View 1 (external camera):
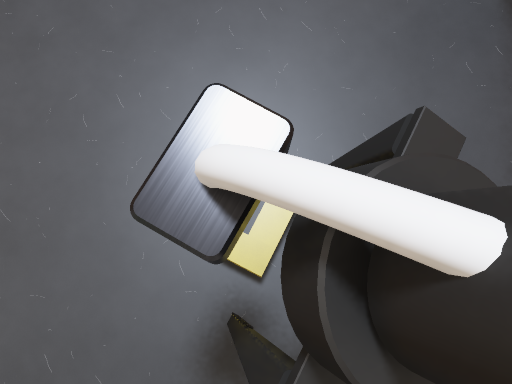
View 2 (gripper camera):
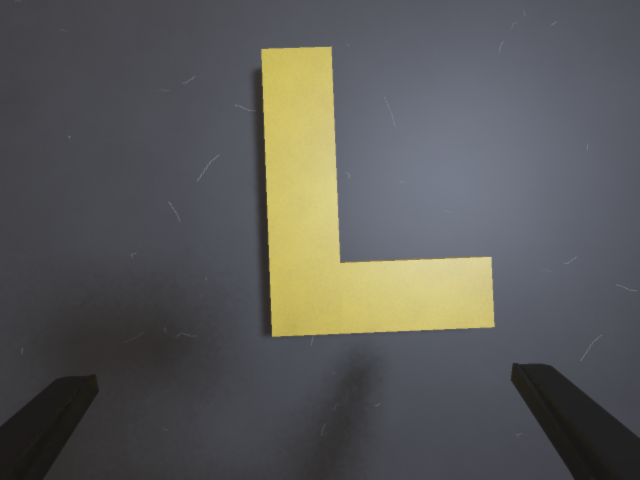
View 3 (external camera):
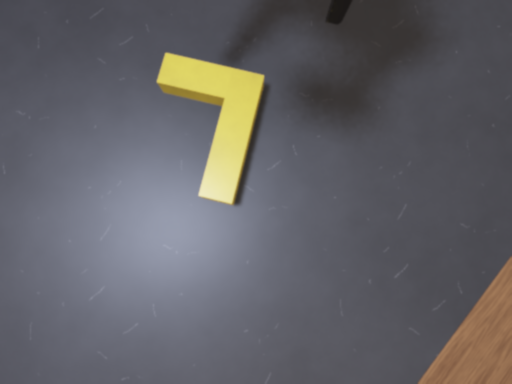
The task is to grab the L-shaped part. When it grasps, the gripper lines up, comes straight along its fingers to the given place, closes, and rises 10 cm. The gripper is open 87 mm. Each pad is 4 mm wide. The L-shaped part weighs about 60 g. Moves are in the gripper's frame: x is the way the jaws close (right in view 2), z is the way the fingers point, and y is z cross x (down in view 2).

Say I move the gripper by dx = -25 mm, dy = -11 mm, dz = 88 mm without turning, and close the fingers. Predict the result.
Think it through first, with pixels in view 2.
Open fingertips: (116, 216) and (355, 211)
Their height above the table: 11 mm
Way in: clear.
The fingers overlap it by 7 mm from their tips.
Width at the pads: 24 mm
Once gripped, the pads press on it head-on.
Weight: about 60 g
Center of mass: (340, 227)
The pads can hold that.
Answer: It's held firmly, and lifts cleanly.
